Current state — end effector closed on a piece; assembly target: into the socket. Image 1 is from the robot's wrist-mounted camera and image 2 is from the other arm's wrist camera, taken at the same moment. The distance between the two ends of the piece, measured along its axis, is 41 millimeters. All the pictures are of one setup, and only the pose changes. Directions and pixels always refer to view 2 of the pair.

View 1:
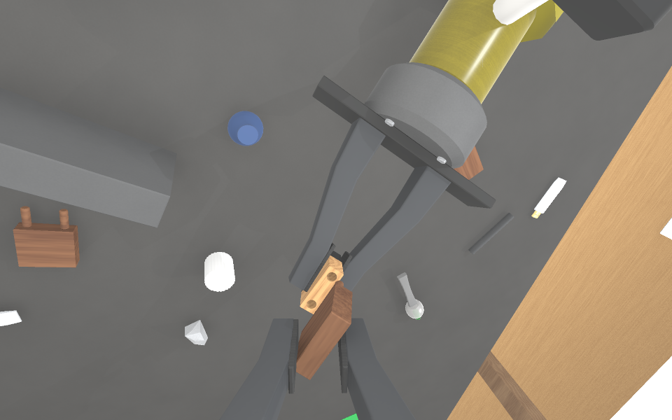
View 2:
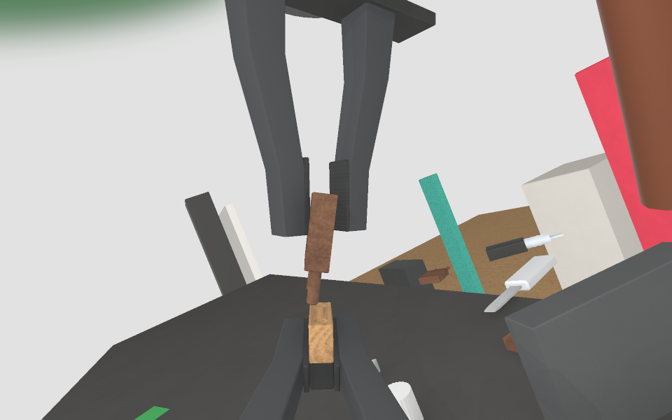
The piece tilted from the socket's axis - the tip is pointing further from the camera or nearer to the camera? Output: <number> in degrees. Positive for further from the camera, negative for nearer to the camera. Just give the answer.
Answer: 0
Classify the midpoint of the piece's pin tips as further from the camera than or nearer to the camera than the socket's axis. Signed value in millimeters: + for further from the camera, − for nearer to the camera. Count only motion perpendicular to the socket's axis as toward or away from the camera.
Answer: -1.6
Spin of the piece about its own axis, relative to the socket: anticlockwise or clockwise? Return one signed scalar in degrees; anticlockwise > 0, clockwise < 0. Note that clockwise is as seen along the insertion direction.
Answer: 2
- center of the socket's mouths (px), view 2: (320,312)
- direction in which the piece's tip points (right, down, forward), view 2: [-0.11, 0.99, 0.05]

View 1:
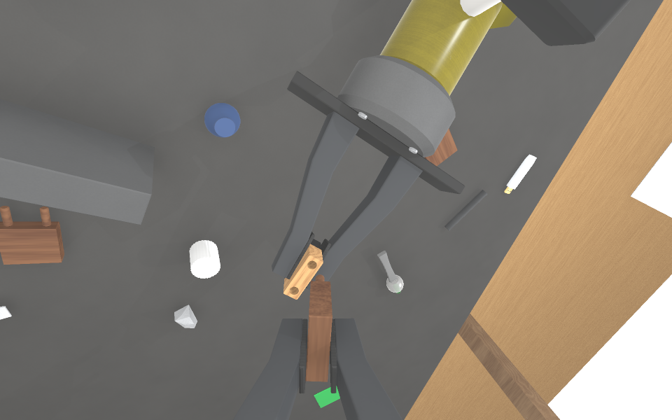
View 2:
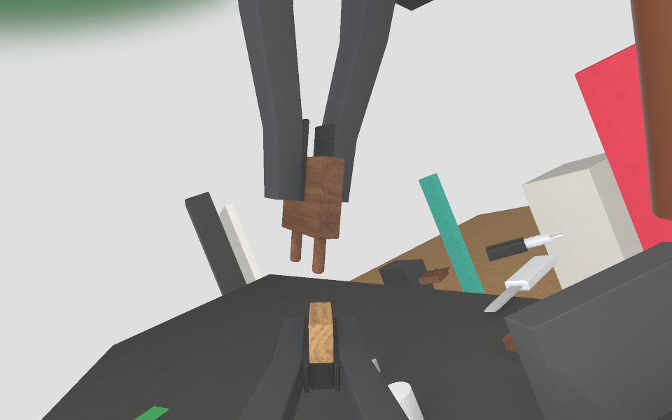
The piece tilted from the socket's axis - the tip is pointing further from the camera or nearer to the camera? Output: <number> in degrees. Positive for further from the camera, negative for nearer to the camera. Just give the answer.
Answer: 2
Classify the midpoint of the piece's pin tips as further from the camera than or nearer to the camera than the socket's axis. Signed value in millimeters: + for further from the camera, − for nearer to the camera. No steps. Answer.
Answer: -6.0
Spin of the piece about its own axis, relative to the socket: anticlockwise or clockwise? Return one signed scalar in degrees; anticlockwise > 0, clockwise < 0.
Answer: 29
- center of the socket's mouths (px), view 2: (320,312)
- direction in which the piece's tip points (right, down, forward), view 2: [-0.07, 0.99, 0.08]

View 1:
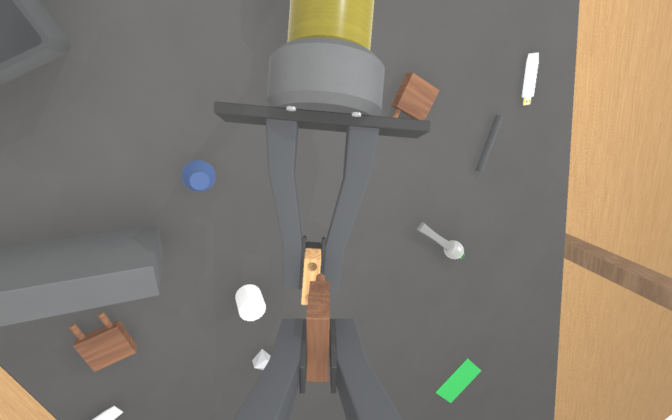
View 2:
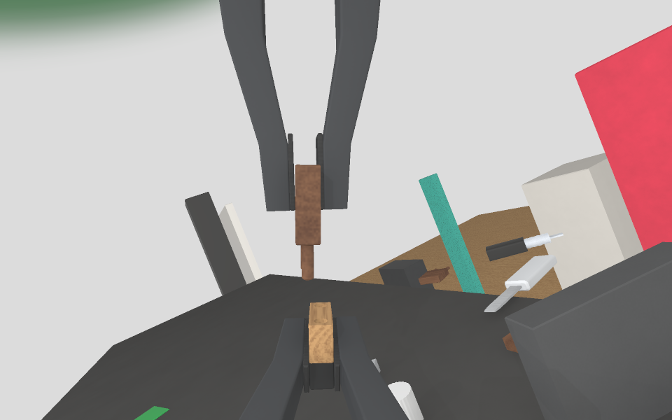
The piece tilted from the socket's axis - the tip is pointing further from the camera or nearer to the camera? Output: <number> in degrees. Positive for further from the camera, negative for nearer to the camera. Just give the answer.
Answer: -1
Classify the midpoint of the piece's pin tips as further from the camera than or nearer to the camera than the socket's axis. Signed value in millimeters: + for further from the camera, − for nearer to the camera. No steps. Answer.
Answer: -3.1
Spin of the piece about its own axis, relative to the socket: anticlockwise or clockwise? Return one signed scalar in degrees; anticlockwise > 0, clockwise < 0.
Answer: 4
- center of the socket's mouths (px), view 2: (320,312)
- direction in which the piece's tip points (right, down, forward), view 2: [0.00, 1.00, 0.03]

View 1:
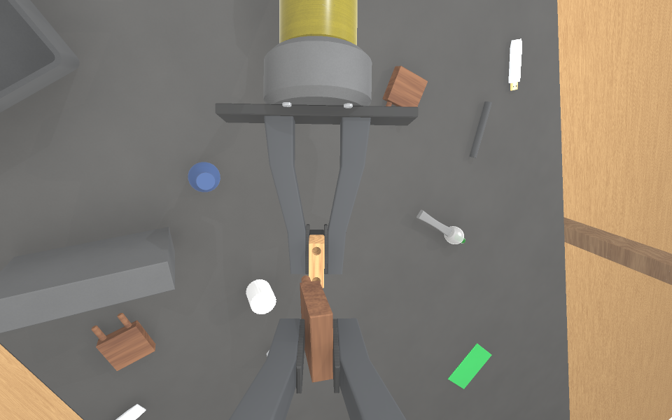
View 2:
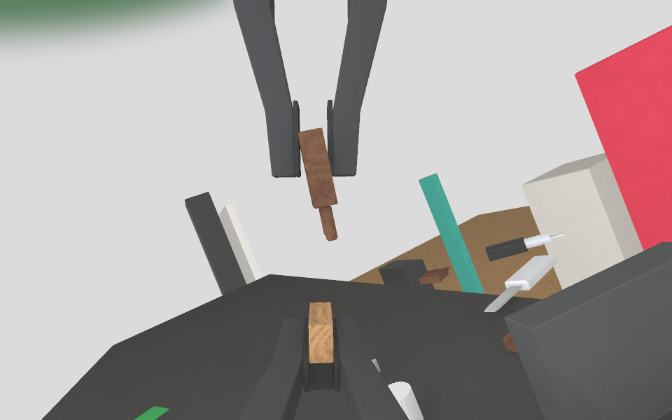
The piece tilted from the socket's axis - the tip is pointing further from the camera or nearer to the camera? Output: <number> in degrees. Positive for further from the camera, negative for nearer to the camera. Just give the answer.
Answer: 1
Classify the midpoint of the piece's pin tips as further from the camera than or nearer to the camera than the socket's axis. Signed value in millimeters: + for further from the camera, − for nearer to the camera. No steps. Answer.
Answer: 1.9
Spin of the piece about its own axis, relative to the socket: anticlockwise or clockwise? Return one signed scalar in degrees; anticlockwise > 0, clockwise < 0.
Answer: 2
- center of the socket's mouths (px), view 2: (320,312)
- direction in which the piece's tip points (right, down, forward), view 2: [0.21, 0.98, 0.06]

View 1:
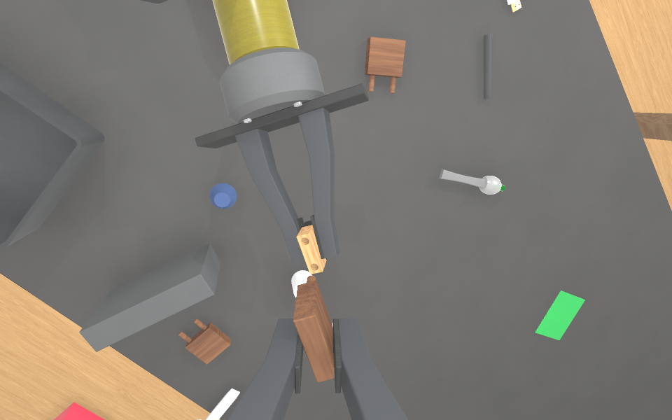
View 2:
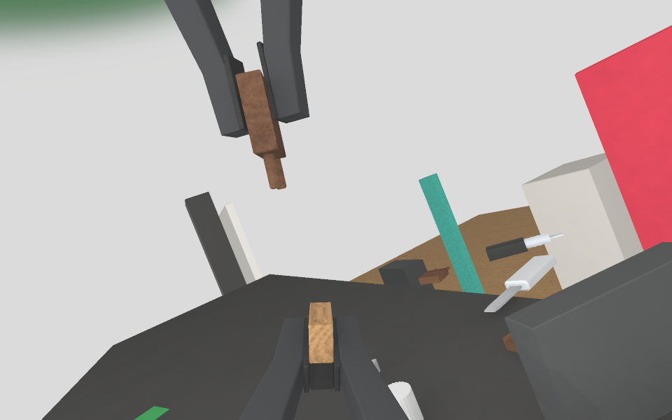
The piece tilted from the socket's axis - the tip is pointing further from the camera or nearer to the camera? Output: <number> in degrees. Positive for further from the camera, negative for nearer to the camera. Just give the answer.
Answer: 0
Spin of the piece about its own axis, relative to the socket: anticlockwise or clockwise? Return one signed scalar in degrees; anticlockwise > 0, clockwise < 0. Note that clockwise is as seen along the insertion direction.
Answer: 0
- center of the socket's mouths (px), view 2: (320,312)
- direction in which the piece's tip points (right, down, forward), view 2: [0.21, 0.97, 0.07]

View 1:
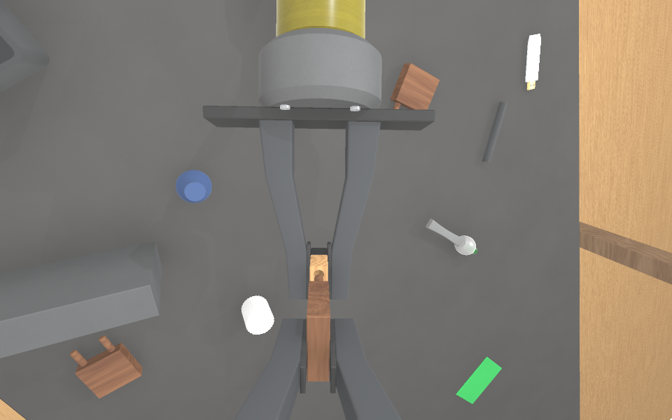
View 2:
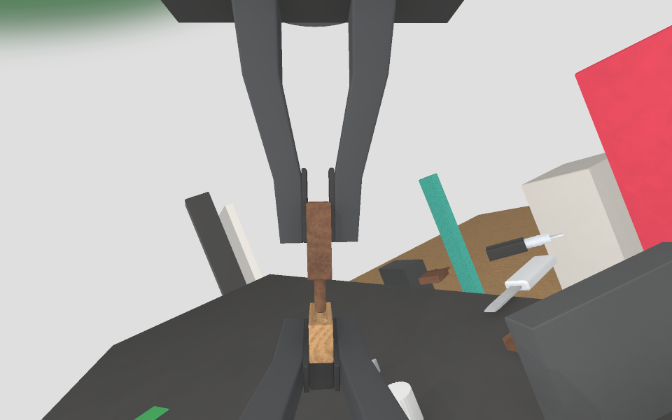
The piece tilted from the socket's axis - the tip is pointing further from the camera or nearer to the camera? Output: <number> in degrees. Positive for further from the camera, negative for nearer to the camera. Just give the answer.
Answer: 0
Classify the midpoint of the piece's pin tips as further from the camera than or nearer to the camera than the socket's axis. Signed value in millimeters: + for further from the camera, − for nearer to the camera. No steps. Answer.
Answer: 0.0
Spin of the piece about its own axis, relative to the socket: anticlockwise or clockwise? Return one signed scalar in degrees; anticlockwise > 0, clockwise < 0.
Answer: 0
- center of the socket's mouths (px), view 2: (320,312)
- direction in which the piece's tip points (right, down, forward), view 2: [0.02, 1.00, 0.05]
